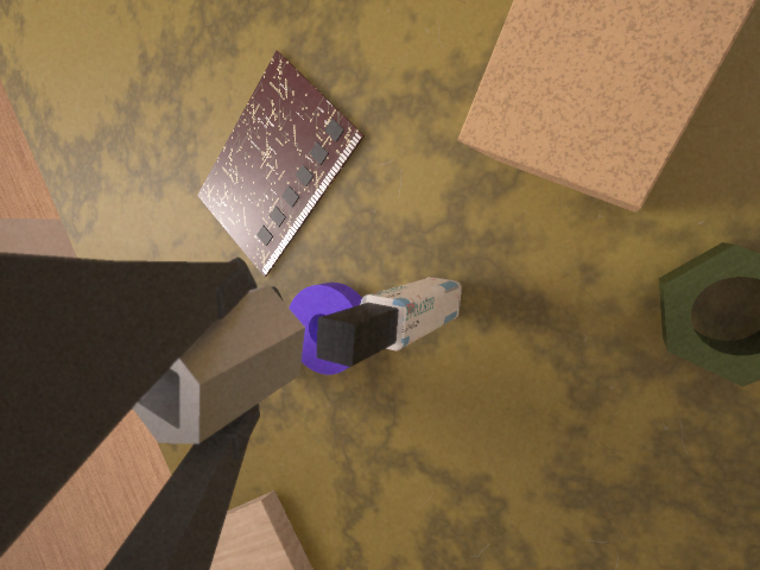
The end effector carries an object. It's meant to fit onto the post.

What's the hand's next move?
Swing the object's back end 7° toward the top of the picture and 4° nearer to the camera, pivoting on its leading end. Roll it 11° anticlockwise, as seen from its back end. Shift the object 8.2 mm toward the bottom of the picture and 3.8 mm nearer to the camera. Then push it straight on.
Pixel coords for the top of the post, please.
[334, 341]
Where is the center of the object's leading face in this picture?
[266, 333]
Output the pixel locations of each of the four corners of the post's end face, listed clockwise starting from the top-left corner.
[318, 316], [355, 324], [352, 367], [316, 357]
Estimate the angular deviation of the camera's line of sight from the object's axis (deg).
48°
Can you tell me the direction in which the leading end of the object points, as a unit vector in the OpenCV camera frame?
[0.48, -0.26, 0.84]
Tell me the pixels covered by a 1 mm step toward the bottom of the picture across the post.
3.5
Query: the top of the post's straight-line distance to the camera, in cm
12.9 cm
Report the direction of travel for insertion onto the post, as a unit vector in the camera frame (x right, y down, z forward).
[0.47, -0.12, 0.87]
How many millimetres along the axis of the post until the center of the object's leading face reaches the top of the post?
20.8 mm
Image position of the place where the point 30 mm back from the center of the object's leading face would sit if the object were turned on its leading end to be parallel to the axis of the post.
[158, 367]
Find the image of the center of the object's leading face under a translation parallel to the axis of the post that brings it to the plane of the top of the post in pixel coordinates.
[315, 318]
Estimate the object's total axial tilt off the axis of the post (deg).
8°
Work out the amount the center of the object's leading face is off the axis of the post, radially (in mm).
9.0 mm
